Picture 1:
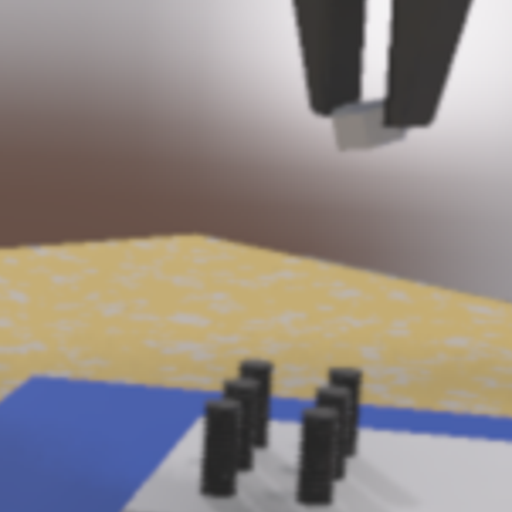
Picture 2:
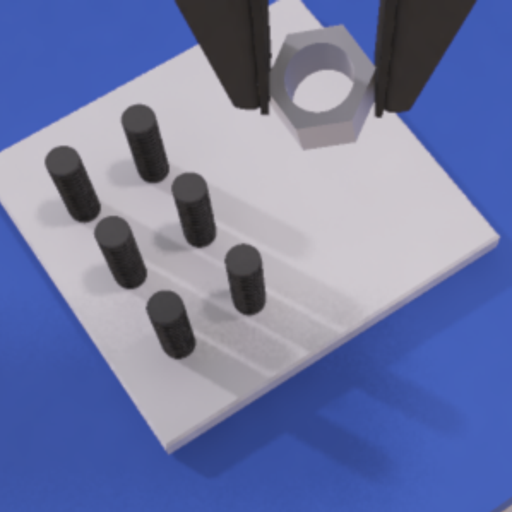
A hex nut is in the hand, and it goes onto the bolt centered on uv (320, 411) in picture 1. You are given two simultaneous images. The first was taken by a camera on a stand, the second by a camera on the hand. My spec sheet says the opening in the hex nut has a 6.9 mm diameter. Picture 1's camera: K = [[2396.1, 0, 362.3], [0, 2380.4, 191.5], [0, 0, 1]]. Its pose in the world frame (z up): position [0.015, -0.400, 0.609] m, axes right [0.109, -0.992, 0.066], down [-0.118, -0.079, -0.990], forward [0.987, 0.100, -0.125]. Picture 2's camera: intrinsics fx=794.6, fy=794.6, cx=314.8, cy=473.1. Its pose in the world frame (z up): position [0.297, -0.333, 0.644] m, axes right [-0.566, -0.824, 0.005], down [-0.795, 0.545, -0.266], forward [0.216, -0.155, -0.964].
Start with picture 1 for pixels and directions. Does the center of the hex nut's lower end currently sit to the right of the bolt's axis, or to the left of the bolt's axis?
right
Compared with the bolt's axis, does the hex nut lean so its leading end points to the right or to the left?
right
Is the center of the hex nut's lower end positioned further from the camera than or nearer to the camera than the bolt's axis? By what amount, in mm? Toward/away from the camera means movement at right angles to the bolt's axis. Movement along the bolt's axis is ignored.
13 mm nearer
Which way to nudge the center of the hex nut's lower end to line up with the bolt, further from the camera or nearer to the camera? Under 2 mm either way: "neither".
further
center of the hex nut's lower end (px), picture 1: [373, 141]
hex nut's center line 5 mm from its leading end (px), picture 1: [366, 107]
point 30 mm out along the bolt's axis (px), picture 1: [333, 210]
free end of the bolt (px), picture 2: [243, 259]
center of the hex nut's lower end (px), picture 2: [325, 102]
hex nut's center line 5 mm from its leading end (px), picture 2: [319, 77]
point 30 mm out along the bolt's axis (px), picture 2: [222, 128]
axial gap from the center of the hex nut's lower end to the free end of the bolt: 42 mm
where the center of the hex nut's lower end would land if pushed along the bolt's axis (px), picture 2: [320, 296]
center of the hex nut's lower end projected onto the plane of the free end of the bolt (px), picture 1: [354, 433]
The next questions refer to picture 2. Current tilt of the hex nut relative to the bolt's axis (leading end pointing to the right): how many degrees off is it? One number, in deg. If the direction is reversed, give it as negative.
9
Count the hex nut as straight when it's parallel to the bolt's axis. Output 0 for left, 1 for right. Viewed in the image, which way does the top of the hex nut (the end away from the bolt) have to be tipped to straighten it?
1
